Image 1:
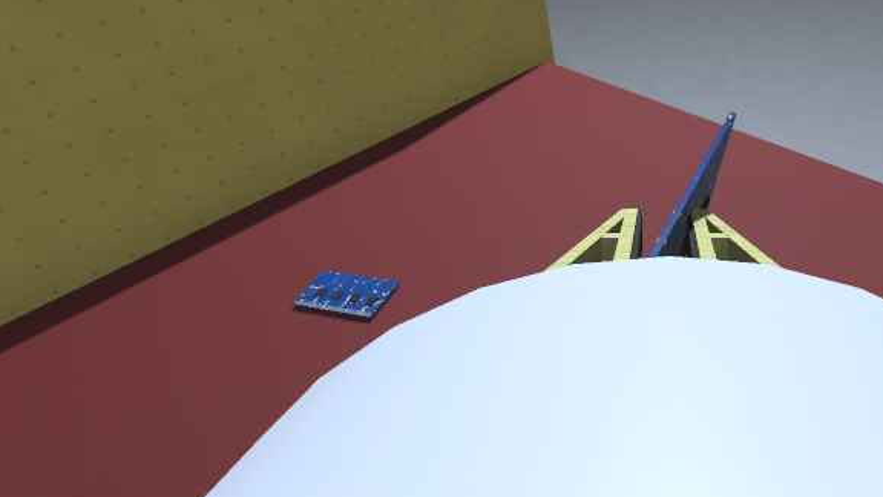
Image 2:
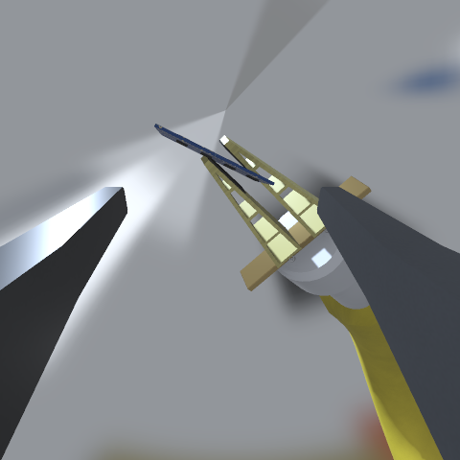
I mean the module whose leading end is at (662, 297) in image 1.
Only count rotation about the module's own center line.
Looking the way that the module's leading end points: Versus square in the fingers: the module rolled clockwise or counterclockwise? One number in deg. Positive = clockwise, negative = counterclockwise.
19.9
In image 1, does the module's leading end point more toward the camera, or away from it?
away
